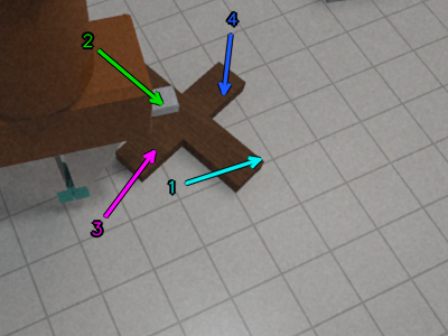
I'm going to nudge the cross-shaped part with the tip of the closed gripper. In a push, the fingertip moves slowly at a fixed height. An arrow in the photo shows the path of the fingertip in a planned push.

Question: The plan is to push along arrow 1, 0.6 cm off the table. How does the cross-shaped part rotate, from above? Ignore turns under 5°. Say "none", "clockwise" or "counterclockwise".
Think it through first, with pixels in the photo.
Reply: The push goes from (186, 183) to (259, 159).
In the photo, it goes mostly right.
The center of mass is at (181, 119).
The push's line passes below the center of mass.
Pushing right, below the center of mass, turns it counterclockwise.
Answer: counterclockwise
